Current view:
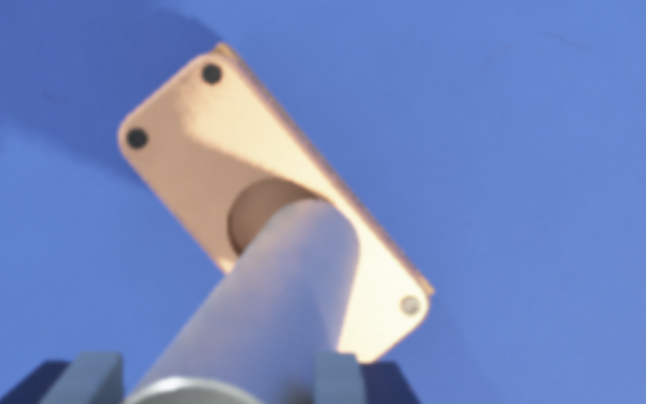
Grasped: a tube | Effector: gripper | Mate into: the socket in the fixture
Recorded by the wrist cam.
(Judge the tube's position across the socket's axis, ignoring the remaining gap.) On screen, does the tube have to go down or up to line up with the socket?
Up
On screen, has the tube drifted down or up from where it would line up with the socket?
Down
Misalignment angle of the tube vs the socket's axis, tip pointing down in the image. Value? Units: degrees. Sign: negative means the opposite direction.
-1.1
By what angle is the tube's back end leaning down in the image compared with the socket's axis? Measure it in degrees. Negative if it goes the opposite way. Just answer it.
1.1
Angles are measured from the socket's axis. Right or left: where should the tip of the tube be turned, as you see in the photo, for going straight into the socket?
left
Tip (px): (311, 250)
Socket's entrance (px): (276, 226)
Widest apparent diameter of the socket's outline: 100 px
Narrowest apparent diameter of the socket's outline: 97 px
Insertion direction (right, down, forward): [-0.01, 0.00, 1.00]
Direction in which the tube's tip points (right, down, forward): [0.09, -0.02, 1.00]
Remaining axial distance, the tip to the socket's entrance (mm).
Unclear when looking along the axis: roughly 0 to 18 mm. A side view would help.
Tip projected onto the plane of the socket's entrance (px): (310, 243)
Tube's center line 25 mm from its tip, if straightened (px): (311, 270)
